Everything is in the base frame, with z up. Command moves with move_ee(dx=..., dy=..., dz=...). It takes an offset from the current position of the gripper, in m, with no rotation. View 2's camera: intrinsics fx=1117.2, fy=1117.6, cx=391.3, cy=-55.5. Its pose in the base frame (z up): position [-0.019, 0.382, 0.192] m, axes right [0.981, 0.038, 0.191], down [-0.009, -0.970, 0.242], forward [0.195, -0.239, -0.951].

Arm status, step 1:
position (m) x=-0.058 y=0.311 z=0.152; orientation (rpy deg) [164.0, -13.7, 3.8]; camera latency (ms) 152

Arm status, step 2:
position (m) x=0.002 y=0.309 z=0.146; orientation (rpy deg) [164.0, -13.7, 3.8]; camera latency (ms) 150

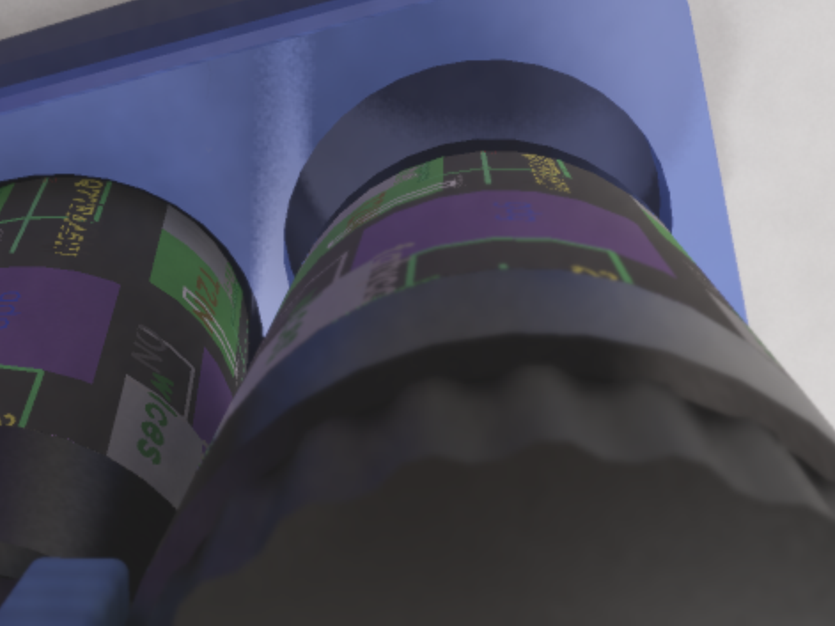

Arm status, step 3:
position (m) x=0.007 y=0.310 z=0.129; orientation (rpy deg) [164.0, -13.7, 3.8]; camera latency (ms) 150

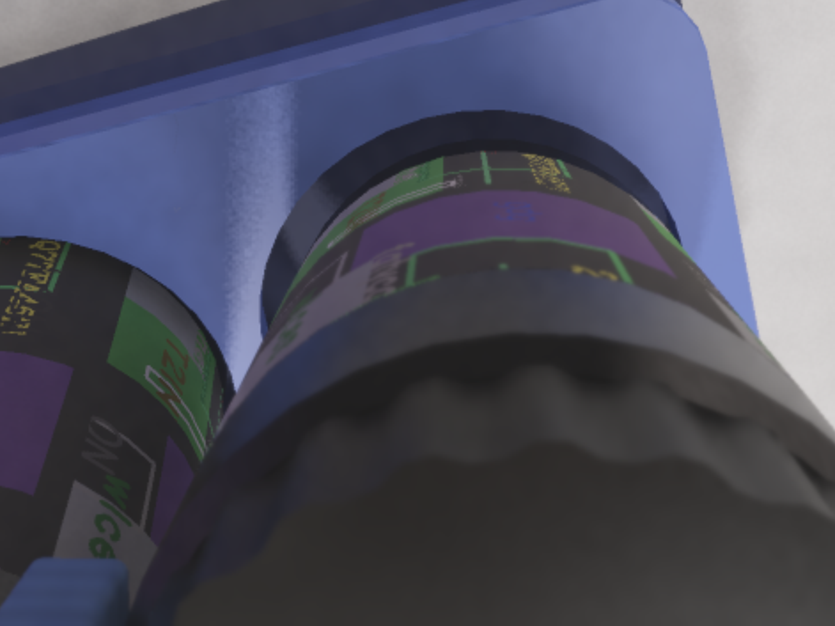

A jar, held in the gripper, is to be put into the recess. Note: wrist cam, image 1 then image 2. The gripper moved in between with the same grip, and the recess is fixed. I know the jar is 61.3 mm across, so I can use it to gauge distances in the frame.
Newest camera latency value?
150 ms
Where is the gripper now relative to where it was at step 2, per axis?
x=0.005 y=0.001 z=-0.017
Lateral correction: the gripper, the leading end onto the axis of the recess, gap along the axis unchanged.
move_ee(dx=-0.001, dy=0.000, dz=0.000)
